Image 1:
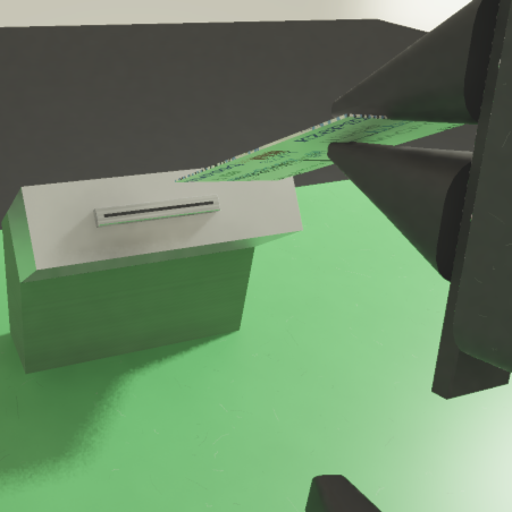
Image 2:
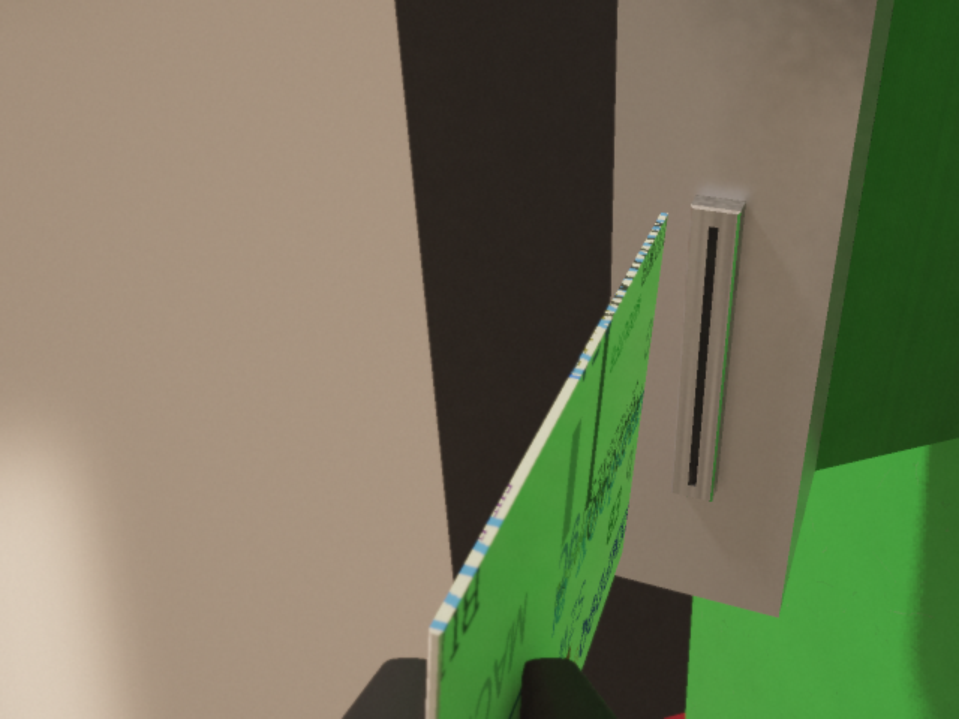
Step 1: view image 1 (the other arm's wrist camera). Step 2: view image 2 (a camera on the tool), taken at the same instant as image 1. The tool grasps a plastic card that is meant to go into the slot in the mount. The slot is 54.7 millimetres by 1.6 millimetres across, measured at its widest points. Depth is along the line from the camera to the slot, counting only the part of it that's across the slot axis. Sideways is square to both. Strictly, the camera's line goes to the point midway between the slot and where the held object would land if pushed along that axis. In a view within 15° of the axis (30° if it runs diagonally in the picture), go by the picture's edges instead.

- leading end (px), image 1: [228, 180]
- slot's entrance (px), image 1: [160, 209]
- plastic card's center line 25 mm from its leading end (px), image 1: [269, 166]
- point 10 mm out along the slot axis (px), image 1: [168, 203]
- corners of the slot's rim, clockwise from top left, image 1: [105, 214], [211, 201], [212, 204], [106, 217]
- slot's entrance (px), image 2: [701, 367]
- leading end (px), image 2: [640, 395]
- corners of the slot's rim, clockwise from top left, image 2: [708, 230], [718, 232], [696, 483], [688, 481]
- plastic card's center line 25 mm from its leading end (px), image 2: [602, 486]
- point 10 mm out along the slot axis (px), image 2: [687, 400]
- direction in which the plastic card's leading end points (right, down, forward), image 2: [0.31, -0.42, 0.85]
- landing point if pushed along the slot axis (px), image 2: [697, 277]
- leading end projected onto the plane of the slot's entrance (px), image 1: [194, 200]

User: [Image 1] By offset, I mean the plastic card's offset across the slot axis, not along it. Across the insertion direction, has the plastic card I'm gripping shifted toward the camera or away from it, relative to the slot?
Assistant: It has shifted away from the camera.

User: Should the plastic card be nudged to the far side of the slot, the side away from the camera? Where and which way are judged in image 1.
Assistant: No

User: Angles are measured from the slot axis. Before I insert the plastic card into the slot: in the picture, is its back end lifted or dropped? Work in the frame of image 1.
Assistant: Dropped

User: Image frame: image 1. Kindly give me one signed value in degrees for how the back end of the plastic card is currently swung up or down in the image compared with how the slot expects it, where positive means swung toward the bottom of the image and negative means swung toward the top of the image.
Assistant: +8°

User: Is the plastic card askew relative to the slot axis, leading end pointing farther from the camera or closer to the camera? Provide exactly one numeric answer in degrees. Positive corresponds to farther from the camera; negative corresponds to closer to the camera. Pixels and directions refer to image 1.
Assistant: -7

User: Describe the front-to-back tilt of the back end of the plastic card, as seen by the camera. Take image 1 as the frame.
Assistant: Leaning away from the camera

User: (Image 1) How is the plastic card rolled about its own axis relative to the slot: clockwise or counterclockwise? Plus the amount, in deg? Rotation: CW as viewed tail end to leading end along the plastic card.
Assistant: 3° clockwise
